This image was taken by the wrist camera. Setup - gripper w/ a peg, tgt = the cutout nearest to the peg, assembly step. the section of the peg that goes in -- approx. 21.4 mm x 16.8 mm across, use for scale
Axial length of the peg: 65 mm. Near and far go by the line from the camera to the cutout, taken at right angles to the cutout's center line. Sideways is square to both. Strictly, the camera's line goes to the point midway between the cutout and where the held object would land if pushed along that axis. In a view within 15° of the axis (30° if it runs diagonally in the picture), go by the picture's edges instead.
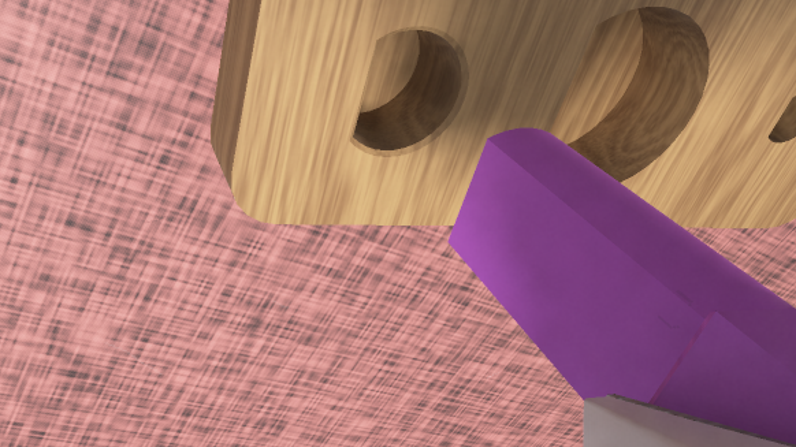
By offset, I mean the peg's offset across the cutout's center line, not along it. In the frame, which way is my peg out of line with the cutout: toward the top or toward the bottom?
bottom

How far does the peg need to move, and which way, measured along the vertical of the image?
0.9 mm toward the top
